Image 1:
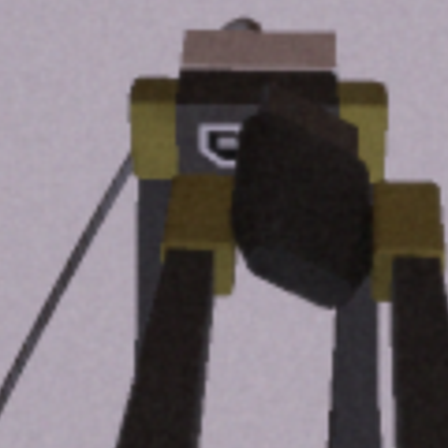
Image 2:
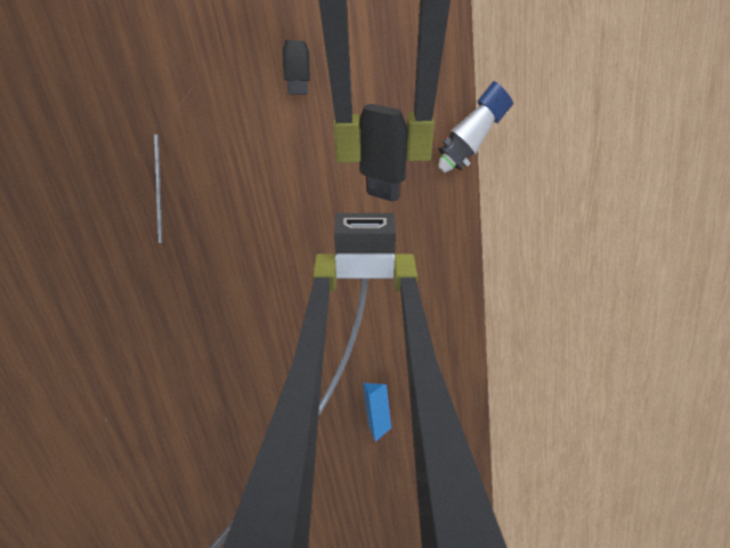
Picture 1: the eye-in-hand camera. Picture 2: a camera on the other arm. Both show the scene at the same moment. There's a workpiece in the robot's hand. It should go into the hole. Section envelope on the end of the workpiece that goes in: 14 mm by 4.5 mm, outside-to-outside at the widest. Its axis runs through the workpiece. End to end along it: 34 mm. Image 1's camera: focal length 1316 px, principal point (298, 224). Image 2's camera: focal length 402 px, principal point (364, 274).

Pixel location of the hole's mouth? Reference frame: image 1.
(256, 146)
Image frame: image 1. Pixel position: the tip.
(305, 114)
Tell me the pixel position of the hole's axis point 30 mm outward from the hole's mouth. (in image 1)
(251, 274)
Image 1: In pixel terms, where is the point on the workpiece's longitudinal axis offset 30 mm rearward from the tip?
(300, 255)
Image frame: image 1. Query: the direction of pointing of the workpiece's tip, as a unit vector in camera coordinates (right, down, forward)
[0.02, -0.62, 0.78]
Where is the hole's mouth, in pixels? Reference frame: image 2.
(364, 222)
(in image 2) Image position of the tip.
(382, 195)
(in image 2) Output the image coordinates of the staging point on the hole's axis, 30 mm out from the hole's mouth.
(364, 148)
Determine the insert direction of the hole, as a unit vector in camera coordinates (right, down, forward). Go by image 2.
[0.00, 0.75, 0.66]
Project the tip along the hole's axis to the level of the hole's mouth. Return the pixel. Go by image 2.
(381, 209)
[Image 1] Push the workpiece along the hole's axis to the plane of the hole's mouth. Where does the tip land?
(305, 90)
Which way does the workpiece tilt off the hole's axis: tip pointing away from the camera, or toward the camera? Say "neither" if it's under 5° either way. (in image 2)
neither
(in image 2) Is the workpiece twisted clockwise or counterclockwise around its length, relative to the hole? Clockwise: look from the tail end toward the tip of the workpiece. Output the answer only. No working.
clockwise
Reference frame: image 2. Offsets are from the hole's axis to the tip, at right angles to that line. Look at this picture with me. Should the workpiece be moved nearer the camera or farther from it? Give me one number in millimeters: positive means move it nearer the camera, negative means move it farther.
+10 mm
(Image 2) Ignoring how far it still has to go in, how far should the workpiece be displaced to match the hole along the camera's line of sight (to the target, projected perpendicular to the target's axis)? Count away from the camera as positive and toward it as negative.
-10 mm
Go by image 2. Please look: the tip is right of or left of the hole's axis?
right
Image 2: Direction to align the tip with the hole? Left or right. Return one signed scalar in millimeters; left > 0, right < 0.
6
